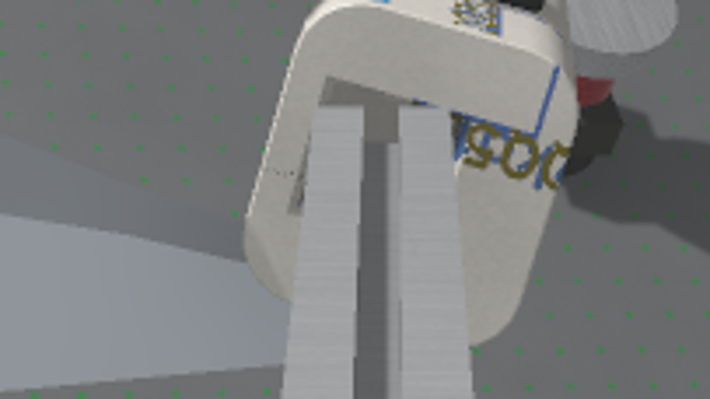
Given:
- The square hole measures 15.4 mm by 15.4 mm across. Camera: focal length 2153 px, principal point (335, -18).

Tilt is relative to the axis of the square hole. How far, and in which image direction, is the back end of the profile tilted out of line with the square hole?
3° to the right

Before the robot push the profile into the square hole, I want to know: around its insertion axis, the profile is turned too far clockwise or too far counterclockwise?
Too far counterclockwise

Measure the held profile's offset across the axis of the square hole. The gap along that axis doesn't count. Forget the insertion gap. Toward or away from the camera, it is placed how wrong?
Too much toward the camera

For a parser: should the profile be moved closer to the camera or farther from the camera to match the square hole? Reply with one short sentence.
It should be moved farther from the camera.
